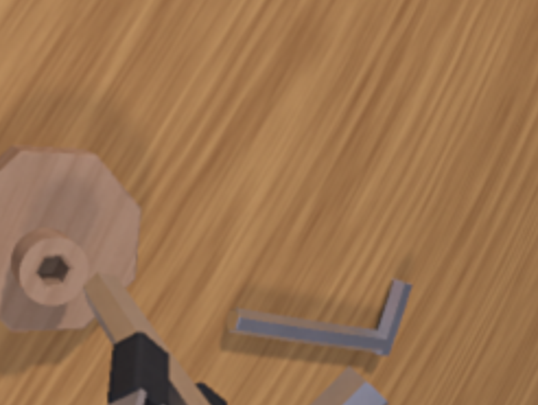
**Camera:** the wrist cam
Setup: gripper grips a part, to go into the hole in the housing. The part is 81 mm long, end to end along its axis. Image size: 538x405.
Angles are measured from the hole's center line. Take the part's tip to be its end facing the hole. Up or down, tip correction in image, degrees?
Down 9°

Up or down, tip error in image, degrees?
Up 9°

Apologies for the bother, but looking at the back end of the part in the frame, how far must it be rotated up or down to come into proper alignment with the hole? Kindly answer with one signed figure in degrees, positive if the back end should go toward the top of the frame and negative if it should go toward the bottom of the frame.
+9°

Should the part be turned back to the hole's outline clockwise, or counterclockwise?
counterclockwise

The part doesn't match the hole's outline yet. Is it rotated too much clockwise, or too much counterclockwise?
It's rotated too much clockwise.

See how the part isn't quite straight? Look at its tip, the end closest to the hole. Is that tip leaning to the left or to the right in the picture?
Right

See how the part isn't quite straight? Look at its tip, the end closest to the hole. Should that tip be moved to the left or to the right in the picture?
Left

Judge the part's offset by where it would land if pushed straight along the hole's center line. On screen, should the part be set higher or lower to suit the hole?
lower
